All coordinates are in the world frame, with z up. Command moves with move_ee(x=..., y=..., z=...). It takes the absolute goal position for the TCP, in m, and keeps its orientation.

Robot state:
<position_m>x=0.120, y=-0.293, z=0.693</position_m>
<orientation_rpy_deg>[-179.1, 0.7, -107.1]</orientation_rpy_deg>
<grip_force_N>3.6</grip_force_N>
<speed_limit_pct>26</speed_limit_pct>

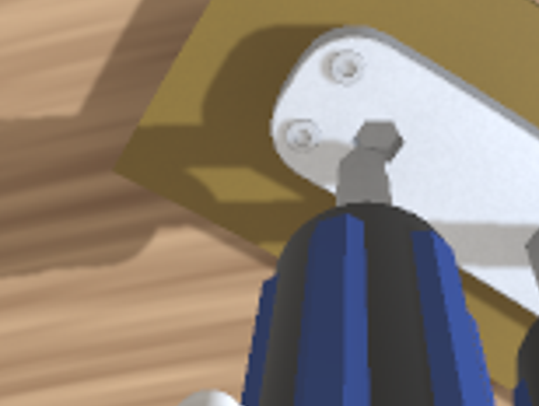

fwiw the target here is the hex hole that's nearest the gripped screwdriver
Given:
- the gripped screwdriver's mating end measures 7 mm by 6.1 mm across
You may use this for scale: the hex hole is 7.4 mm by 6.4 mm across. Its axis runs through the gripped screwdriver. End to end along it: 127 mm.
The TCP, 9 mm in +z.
move_ee(x=0.120, y=-0.293, z=0.702)
